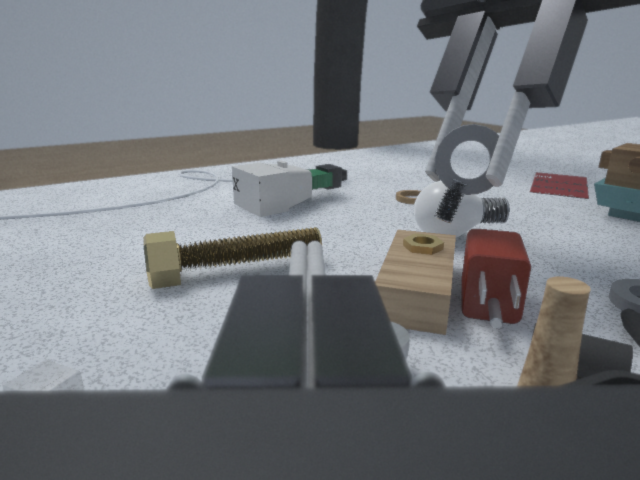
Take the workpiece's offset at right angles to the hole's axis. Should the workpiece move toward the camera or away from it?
away
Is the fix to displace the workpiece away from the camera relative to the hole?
Yes
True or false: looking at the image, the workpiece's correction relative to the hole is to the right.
False
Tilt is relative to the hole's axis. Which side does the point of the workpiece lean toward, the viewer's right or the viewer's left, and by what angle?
The viewer's left, 19°
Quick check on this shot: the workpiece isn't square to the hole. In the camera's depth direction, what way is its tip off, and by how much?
Toward the camera, 10°
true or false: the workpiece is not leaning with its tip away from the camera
true
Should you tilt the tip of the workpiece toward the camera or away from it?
away
